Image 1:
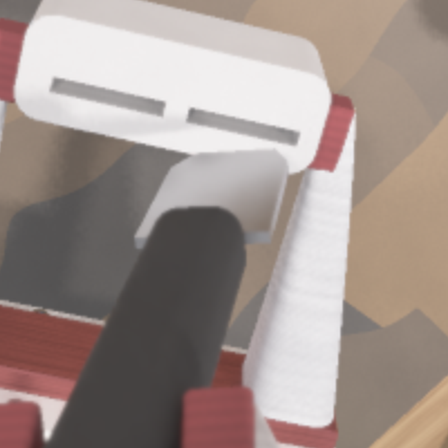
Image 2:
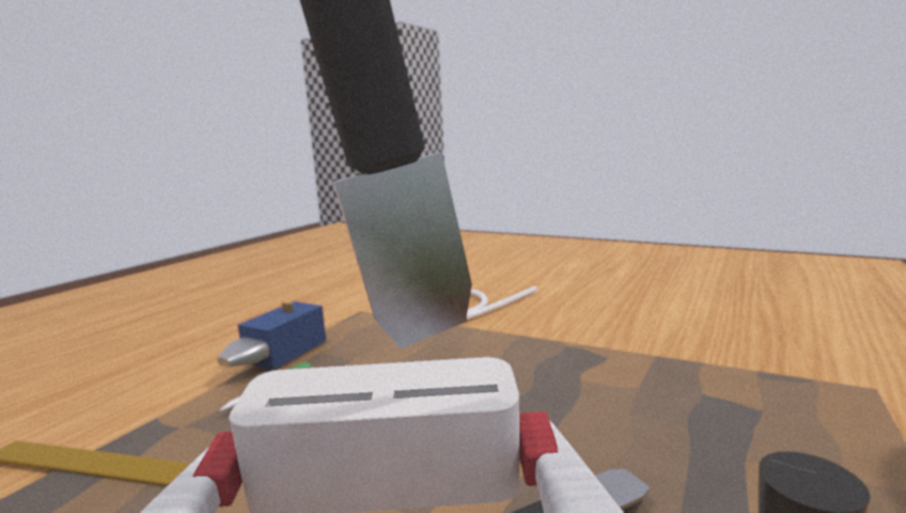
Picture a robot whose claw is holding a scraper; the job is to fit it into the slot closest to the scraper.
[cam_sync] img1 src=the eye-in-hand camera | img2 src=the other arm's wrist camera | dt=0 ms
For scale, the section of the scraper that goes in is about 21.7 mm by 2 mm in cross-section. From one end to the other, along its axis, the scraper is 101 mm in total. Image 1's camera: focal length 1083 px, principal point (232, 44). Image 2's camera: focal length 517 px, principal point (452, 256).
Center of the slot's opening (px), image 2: (446, 391)
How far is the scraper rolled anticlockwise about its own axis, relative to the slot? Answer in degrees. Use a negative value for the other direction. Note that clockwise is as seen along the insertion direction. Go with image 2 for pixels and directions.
21
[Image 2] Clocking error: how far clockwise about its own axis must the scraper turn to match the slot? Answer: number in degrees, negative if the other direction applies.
21
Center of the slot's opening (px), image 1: (243, 127)
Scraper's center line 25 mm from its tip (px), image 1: (213, 209)
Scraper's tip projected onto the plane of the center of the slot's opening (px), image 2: (436, 391)
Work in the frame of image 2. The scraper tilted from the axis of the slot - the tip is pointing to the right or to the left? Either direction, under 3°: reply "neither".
Right
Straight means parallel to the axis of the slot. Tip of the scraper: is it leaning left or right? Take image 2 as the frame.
Right.
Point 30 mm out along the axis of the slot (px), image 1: (249, 193)
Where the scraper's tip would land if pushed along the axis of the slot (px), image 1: (234, 124)
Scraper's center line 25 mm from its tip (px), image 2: (403, 223)
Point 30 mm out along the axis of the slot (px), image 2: (438, 262)
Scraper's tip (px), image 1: (235, 153)
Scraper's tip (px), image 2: (433, 334)
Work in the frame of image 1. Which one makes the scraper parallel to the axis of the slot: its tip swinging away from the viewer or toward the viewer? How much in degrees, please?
3° toward
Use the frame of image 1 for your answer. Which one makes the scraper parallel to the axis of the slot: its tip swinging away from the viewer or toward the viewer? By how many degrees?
3° toward
